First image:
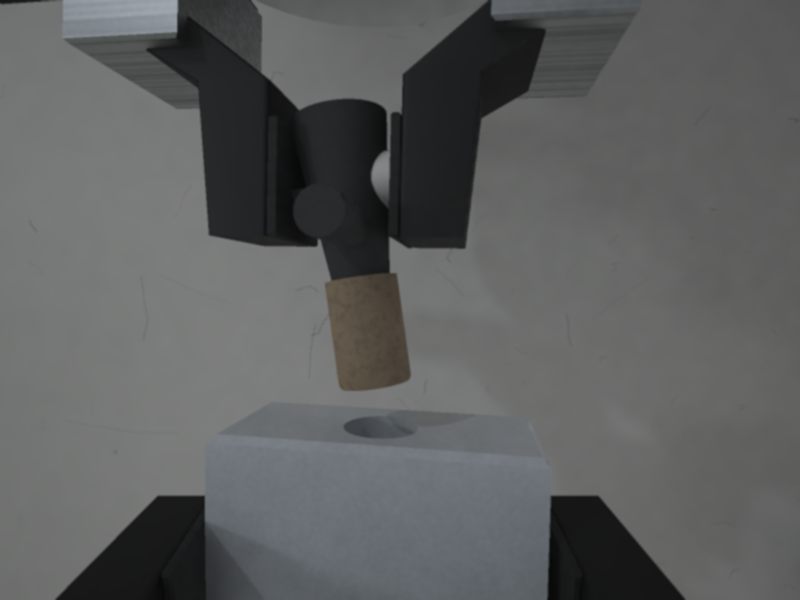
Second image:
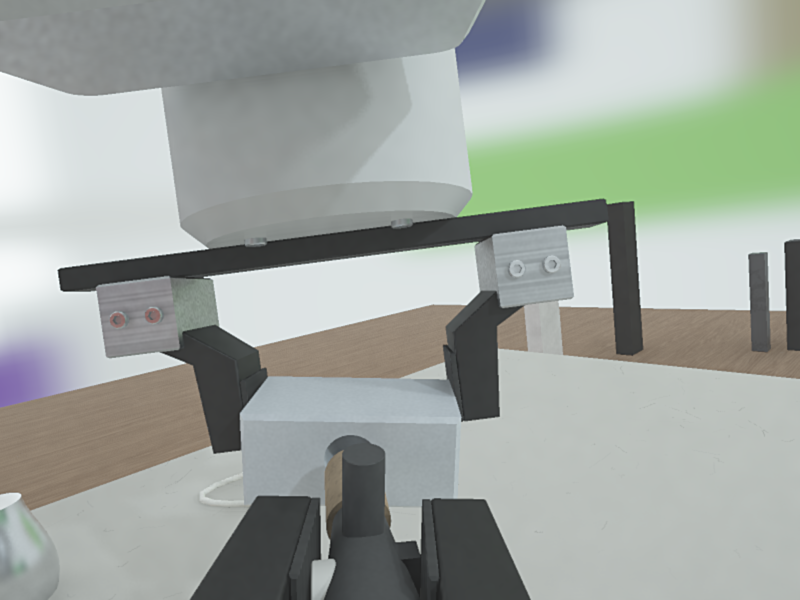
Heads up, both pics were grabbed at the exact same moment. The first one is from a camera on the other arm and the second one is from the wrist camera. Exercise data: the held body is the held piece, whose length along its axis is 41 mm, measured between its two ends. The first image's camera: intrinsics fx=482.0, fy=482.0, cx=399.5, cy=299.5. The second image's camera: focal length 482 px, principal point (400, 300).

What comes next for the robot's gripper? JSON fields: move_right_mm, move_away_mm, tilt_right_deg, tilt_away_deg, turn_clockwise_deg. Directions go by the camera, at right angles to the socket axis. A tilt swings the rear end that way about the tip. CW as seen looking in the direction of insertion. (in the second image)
{"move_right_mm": -0.6, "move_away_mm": 1.4, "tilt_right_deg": -10, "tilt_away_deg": 1, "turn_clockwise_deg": 0}
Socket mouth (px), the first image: (381, 426)
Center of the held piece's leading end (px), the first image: (375, 383)
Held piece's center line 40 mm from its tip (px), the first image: (339, 123)
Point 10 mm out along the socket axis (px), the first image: (383, 362)
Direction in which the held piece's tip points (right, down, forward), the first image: [0.14, 0.99, -0.01]
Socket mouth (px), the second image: (351, 460)
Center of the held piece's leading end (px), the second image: (352, 472)
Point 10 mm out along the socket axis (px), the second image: (346, 486)
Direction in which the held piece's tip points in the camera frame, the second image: [-0.17, -0.20, 0.97]
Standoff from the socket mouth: 7 mm
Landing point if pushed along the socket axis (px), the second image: (355, 454)
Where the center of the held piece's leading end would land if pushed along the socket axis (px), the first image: (374, 428)
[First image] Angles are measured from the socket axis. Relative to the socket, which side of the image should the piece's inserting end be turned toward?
Left
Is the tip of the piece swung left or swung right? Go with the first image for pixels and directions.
It's swung right.
